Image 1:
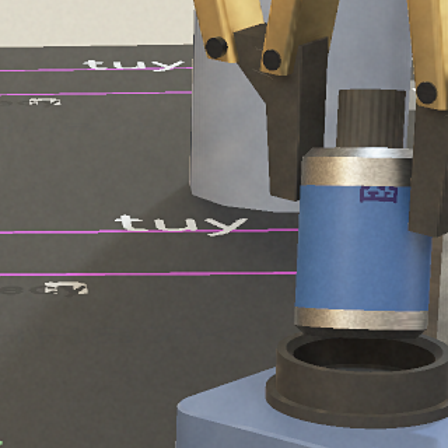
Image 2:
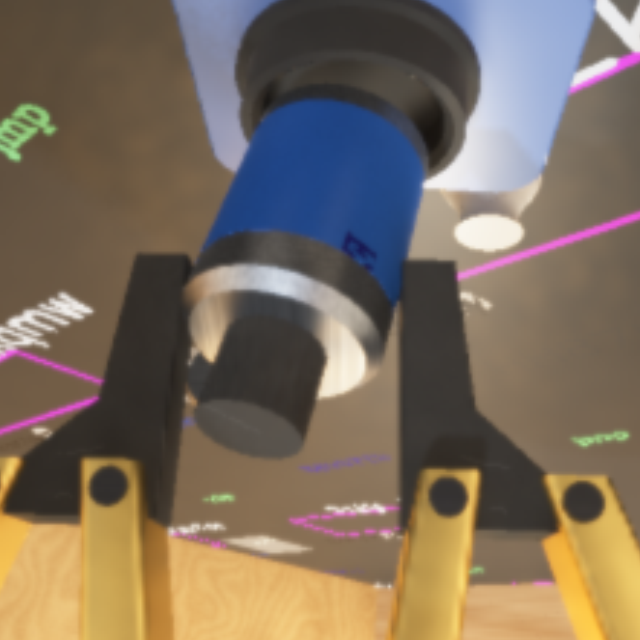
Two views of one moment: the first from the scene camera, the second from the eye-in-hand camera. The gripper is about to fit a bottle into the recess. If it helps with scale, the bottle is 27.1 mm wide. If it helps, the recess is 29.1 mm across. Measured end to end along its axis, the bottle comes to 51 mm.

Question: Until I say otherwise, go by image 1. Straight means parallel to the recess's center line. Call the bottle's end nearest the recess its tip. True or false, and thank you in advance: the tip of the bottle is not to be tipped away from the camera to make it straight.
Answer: False

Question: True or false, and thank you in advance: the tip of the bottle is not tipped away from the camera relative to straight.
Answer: True

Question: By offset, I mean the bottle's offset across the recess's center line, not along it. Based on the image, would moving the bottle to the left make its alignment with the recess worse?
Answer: Yes

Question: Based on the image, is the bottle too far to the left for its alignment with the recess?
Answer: Yes

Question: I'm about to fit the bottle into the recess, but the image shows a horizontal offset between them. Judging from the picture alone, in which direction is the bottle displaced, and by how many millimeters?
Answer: Left, 1.0 mm.
